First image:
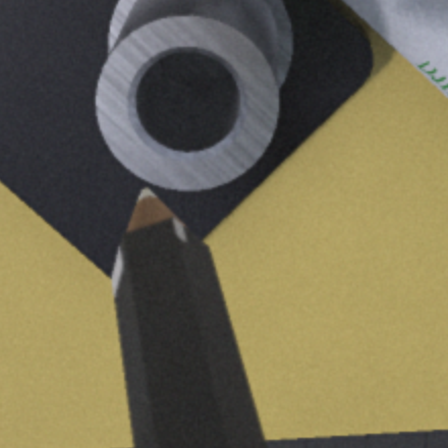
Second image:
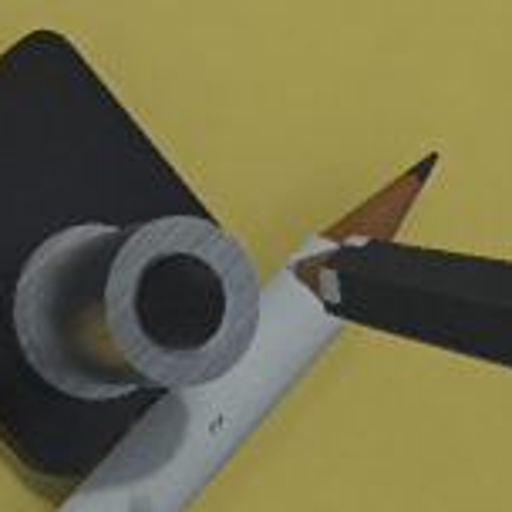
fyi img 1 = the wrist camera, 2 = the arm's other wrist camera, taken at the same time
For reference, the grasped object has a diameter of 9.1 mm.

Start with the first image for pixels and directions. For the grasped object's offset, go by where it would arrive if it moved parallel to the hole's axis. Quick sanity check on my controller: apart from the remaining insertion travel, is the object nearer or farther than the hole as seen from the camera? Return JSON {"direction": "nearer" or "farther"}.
{"direction": "farther"}
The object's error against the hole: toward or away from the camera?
Away
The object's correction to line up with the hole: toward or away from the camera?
Toward
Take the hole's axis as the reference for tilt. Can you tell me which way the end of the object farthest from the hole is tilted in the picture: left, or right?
Right
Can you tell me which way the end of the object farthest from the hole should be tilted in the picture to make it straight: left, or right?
Left
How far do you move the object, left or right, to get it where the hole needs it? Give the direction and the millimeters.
2.1 mm right
